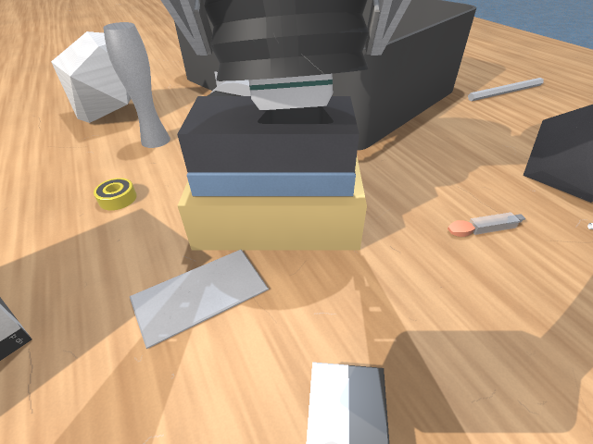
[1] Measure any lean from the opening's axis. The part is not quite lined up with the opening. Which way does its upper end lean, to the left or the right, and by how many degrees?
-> To the left, 4°
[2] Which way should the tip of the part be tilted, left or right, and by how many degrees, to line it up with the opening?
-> Left, 4 degrees
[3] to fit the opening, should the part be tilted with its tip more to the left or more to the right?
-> left
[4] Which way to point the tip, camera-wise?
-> Away from the camera.
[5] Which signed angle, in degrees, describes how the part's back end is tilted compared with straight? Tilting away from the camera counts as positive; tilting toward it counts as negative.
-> +18°
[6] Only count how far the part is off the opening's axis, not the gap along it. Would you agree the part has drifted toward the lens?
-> Yes
